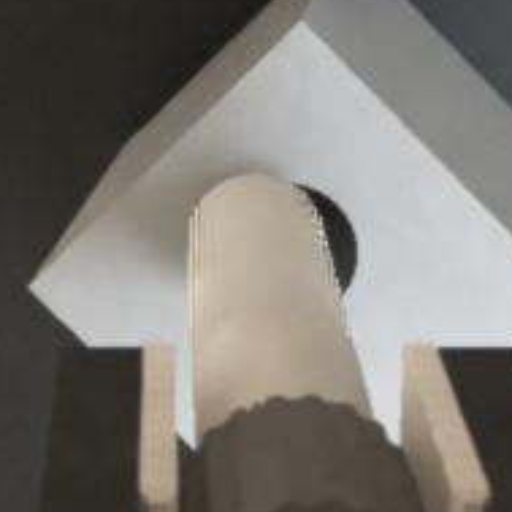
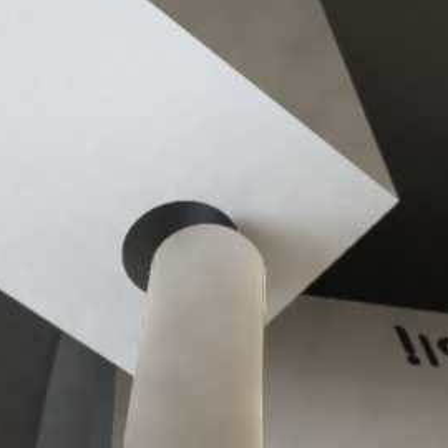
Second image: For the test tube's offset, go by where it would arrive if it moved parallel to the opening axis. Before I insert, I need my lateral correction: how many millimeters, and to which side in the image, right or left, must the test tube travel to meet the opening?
2 mm, left
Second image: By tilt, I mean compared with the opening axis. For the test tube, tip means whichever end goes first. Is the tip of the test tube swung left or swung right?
It's swung right.
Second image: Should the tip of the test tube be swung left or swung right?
It should be swung left.
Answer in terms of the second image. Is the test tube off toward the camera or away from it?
away
